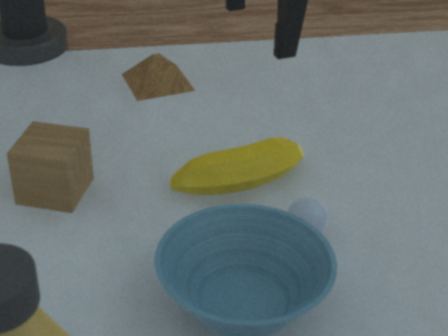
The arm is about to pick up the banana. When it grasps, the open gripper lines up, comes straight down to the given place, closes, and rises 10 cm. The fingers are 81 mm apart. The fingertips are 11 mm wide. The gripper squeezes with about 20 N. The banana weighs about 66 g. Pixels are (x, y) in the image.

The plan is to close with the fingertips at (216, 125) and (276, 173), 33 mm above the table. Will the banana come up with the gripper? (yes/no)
no
